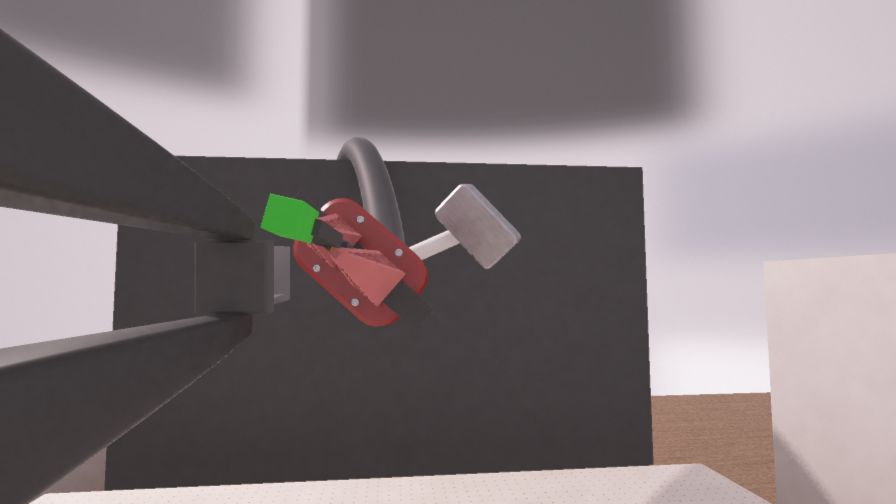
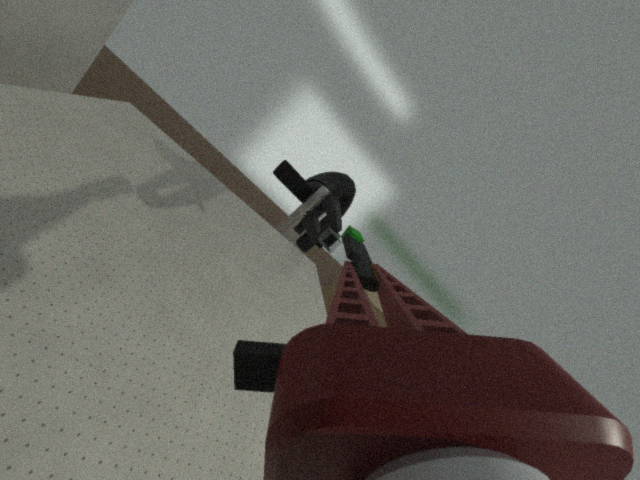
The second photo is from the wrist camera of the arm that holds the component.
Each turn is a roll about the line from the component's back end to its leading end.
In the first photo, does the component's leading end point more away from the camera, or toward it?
toward
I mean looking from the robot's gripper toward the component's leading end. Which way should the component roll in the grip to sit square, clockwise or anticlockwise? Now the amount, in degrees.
anticlockwise, 28 degrees
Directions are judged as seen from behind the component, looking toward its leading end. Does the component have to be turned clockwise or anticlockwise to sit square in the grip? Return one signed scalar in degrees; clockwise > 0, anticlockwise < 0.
-28
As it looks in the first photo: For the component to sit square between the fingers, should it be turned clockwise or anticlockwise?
clockwise
